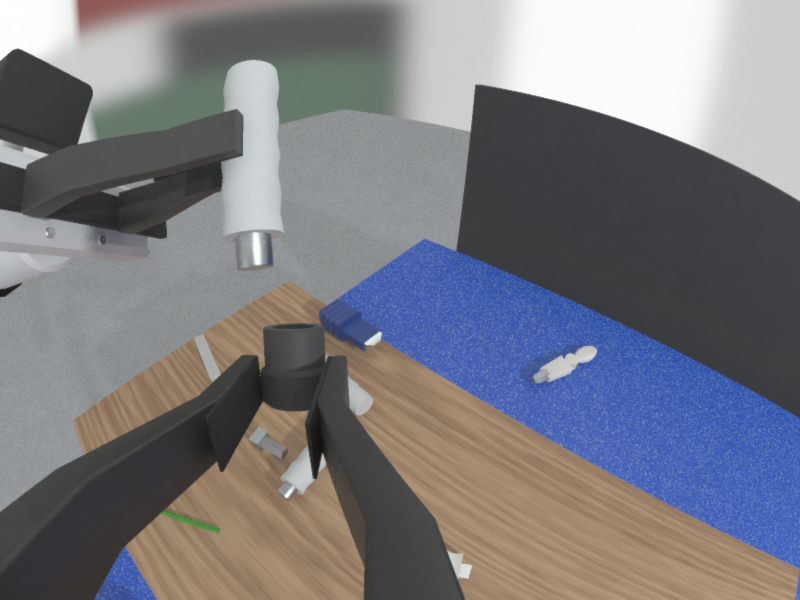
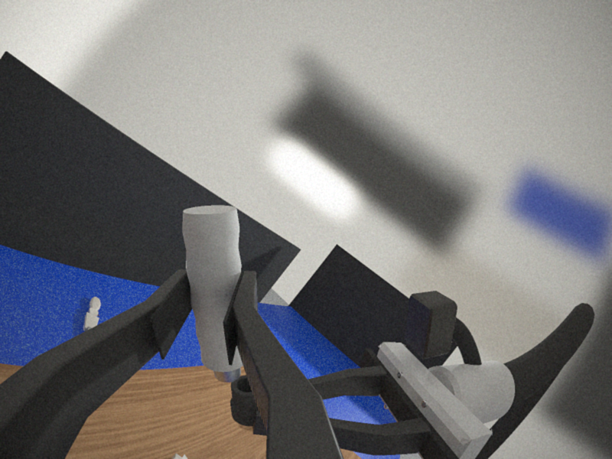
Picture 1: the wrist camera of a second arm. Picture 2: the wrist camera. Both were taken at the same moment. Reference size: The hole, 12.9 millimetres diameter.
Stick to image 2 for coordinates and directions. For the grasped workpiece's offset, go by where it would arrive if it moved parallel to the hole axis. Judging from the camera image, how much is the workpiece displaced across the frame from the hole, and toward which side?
10 mm toward the left

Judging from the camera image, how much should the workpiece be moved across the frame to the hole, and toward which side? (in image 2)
10 mm toward the right

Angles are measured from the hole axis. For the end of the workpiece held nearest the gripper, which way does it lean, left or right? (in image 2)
left

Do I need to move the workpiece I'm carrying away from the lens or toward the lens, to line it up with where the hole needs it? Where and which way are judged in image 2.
I need to move it away from the lens.

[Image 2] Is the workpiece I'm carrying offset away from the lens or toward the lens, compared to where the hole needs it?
It's offset toward the lens.

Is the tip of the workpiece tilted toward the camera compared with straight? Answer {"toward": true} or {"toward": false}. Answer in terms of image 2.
{"toward": false}
